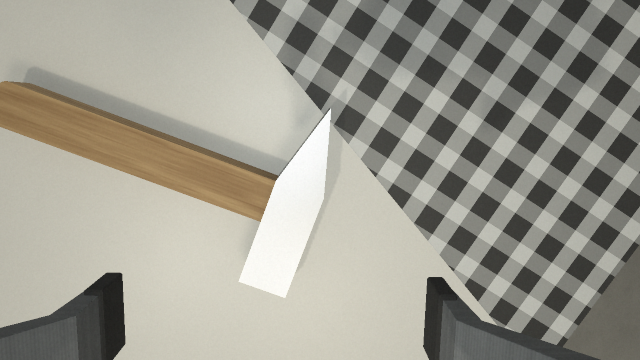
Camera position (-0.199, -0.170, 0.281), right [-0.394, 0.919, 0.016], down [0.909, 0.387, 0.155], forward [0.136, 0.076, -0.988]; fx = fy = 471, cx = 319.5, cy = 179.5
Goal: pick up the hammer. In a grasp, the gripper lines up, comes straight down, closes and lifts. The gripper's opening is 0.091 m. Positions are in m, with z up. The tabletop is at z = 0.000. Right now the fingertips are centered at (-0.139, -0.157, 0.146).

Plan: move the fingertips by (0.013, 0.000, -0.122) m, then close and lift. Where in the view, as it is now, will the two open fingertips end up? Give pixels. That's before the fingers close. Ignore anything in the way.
(201, 237) and (363, 239)

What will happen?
It's held firmly, and lifts cleanly.

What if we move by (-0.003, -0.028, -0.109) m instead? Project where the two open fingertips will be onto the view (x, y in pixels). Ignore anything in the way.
(157, 196) and (331, 199)

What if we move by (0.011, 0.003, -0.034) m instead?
(159, 298) and (399, 301)

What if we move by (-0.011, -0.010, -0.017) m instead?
(128, 245) and (400, 250)

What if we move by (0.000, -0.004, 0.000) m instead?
(112, 303) and (412, 307)
